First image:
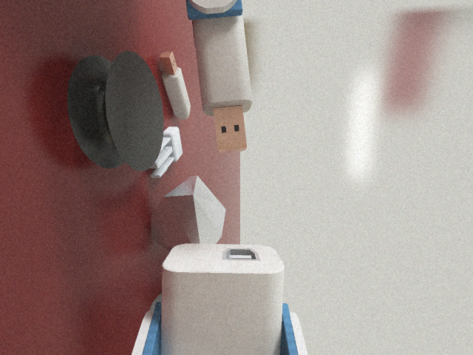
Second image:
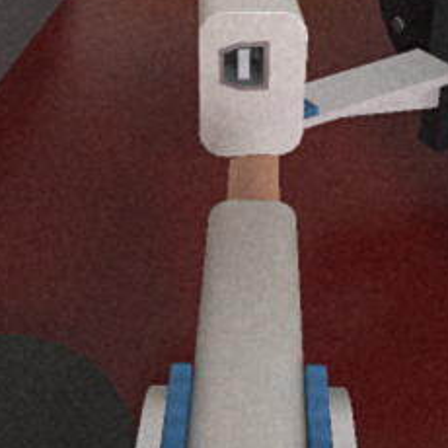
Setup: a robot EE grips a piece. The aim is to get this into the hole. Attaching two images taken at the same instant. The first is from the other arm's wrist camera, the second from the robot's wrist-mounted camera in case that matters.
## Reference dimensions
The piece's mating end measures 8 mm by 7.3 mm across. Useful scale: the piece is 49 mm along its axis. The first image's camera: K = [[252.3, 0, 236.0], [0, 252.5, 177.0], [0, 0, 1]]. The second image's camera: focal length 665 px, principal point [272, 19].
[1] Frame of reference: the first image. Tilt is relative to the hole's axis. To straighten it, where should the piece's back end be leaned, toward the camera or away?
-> It should be leaned toward the camera.

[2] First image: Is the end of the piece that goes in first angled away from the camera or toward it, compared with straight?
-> toward

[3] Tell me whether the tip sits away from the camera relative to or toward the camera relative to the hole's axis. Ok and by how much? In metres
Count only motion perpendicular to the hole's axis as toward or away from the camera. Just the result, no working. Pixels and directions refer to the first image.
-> 0.000 m

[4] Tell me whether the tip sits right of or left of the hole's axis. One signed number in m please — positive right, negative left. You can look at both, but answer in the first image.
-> -0.003

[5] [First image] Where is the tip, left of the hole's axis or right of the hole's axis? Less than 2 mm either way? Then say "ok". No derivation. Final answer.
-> Left

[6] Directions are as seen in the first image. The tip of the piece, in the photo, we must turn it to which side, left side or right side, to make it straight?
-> left

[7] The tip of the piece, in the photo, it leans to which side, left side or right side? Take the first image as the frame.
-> right
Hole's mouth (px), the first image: [240, 254]
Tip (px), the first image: [232, 151]
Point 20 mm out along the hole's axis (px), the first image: [242, 186]
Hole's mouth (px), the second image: [244, 66]
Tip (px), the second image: [253, 172]
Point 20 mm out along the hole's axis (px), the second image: [250, 120]
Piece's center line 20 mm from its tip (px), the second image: [250, 282]
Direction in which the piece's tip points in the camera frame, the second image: [-0.01, -0.51, 0.86]
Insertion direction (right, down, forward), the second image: [-0.09, -0.38, 0.92]
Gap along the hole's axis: 0.030 m
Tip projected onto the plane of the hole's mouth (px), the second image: [243, 81]
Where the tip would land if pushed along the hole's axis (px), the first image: [228, 253]

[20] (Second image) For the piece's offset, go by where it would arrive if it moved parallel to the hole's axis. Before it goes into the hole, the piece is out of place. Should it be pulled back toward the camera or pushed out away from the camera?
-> Pulled back

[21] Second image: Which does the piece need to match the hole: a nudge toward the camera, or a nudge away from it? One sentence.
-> It needs a nudge toward the camera.
